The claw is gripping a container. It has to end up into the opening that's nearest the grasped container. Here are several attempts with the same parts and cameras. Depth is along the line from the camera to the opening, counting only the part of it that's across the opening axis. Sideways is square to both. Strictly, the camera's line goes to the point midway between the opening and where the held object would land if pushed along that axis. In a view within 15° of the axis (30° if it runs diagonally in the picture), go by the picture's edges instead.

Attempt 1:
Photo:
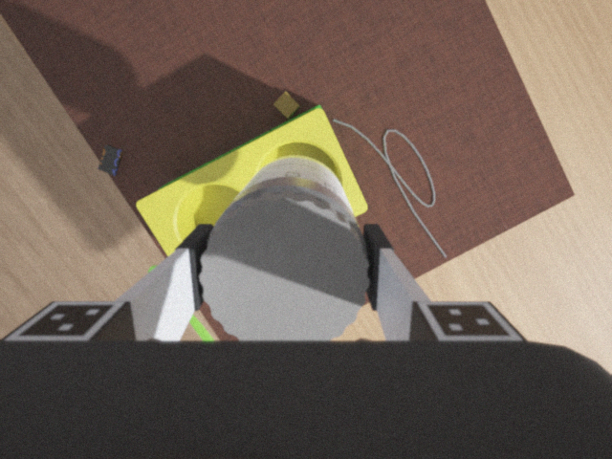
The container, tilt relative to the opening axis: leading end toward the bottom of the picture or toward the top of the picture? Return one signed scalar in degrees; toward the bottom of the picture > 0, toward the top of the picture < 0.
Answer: 0

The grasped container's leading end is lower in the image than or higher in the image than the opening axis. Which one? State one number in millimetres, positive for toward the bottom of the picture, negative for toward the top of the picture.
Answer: 1.1

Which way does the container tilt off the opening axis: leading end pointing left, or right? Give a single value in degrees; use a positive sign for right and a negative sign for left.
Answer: 0

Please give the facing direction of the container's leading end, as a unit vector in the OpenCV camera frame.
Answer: [0.00, -0.30, 0.95]

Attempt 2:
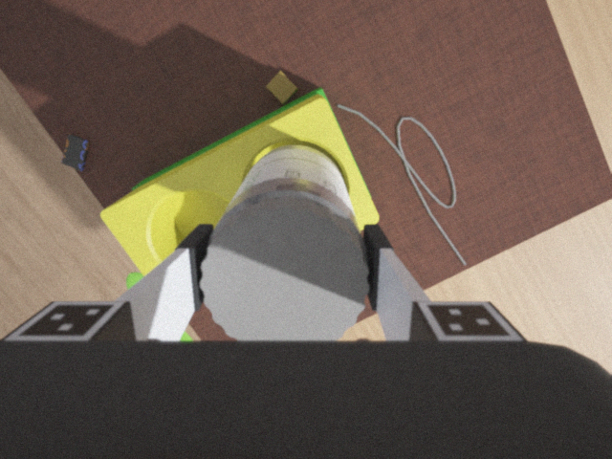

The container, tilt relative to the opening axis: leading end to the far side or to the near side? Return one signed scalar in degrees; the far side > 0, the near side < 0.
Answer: 0

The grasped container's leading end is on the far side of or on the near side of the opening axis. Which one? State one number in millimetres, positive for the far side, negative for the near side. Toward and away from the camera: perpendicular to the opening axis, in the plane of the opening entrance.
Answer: -0.9

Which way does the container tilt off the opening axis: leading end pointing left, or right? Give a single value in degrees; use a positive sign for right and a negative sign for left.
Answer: 0

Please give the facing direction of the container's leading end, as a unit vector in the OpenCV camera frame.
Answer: [0.00, -0.37, 0.93]

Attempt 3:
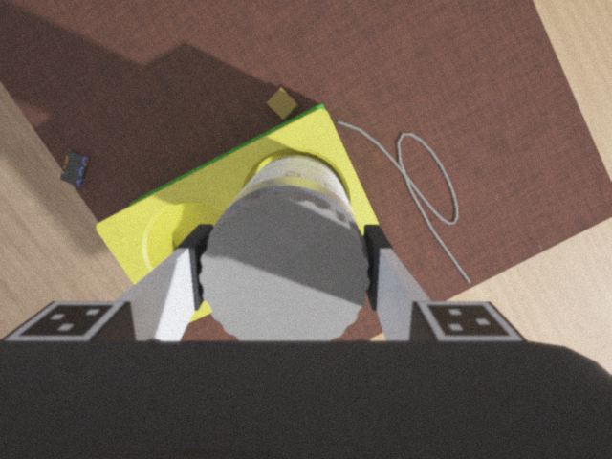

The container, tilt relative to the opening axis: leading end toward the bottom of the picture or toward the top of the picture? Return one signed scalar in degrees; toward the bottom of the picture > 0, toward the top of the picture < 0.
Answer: 0

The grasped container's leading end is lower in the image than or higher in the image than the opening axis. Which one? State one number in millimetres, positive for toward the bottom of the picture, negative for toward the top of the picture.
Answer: 0.0

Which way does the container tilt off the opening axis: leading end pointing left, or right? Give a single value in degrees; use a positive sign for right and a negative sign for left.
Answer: 0

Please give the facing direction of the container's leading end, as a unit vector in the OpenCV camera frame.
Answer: [0.00, -0.30, 0.95]

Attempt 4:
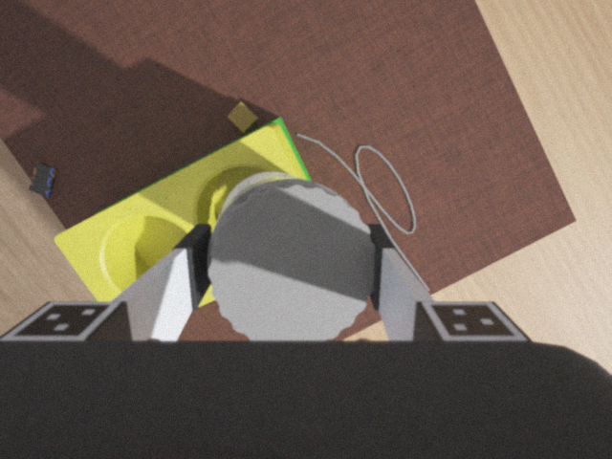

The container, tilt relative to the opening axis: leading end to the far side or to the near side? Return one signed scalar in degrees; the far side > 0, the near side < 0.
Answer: 10

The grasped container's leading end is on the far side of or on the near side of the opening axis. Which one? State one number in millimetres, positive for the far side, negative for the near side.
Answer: -7.9

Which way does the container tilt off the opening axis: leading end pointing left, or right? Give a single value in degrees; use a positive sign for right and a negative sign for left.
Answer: -6

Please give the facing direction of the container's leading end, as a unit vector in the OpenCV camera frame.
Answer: [-0.17, -0.18, 0.97]

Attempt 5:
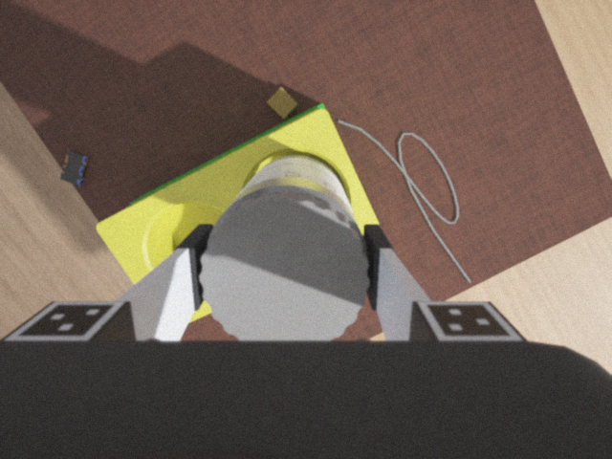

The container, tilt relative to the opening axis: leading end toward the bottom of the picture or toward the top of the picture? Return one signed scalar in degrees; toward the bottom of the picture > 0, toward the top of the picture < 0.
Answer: 0

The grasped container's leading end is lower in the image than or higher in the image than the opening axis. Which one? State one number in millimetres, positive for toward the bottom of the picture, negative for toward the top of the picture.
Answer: 0.0

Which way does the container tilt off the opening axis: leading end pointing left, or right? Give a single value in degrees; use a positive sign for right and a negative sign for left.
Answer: 0

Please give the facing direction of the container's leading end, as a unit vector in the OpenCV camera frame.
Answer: [0.00, -0.30, 0.95]

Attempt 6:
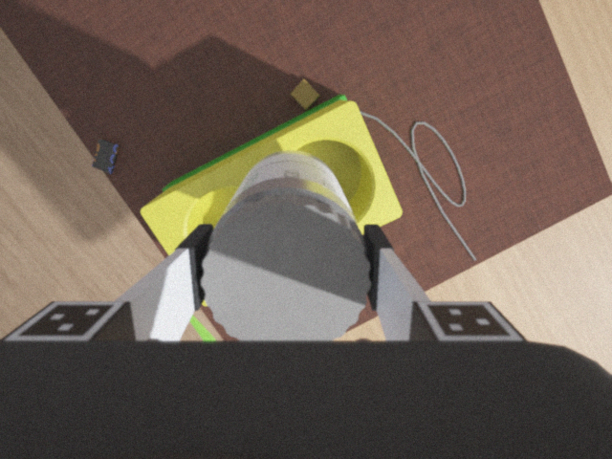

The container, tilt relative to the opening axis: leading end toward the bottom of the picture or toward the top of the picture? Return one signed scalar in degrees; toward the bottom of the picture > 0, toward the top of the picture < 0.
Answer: 0

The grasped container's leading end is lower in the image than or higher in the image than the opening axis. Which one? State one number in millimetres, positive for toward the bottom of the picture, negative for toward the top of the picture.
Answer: 0.5

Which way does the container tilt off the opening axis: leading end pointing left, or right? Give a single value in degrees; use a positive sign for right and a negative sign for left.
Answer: 0

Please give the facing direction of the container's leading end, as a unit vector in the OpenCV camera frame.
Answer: [-0.03, -0.33, 0.94]

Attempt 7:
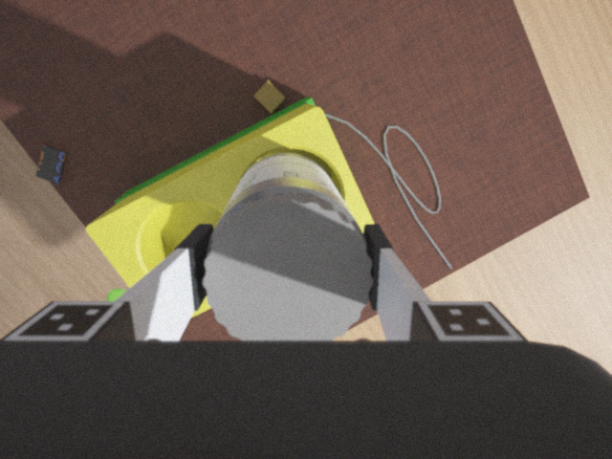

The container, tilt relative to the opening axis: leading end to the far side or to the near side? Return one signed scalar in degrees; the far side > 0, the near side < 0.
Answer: 2

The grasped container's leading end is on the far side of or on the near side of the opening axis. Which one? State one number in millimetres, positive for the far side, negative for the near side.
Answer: -1.1

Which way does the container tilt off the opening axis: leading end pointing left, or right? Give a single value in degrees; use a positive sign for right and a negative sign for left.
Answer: 1

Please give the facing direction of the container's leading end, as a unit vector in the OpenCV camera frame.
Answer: [-0.07, -0.32, 0.95]

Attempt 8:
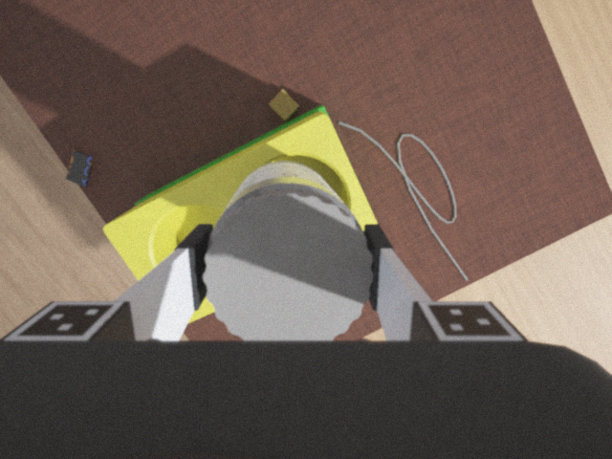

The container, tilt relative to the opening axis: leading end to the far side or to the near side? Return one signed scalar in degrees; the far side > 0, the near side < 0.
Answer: 5

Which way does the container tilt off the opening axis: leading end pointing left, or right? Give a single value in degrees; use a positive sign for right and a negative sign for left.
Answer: -4

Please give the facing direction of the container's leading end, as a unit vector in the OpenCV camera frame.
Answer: [-0.08, -0.26, 0.96]
